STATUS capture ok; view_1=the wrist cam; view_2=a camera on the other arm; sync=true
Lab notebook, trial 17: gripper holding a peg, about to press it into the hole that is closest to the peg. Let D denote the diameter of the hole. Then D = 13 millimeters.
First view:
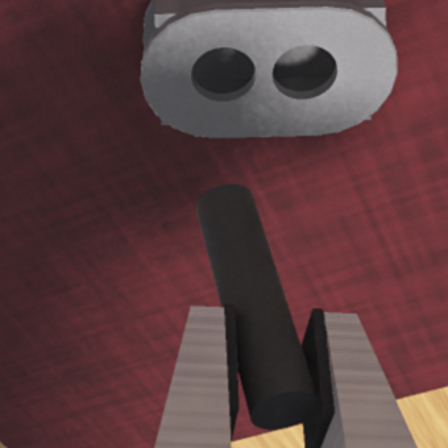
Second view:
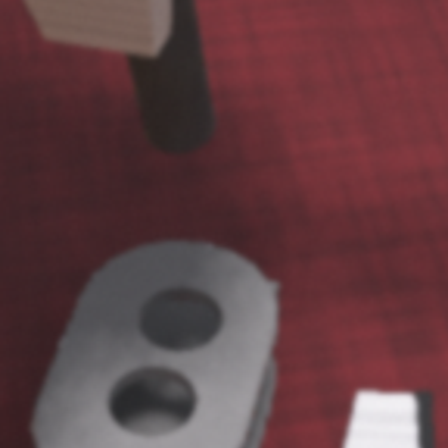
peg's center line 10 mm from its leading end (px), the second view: [169, 76]
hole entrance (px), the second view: [180, 318]
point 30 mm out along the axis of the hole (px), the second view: [175, 175]
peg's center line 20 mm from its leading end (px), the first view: [251, 296]
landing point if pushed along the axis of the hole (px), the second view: [185, 314]
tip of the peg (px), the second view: [179, 125]
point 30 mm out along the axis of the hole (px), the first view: [229, 173]
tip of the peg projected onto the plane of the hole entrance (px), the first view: [218, 73]
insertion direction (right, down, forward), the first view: [0.00, -0.70, 0.72]
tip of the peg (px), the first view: [225, 204]
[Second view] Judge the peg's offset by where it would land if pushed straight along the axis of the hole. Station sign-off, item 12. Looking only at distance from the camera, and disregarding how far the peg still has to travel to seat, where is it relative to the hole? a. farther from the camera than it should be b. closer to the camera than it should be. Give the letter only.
a
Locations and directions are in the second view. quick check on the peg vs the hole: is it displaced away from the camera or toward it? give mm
away from the camera, 1 mm
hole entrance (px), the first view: [223, 75]
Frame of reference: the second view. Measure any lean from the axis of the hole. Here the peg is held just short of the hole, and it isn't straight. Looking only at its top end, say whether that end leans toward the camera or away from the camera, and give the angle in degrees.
Toward the camera, 8.6°
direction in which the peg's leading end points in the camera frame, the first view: [-0.18, -0.73, 0.66]
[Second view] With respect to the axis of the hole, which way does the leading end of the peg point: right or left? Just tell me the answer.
right
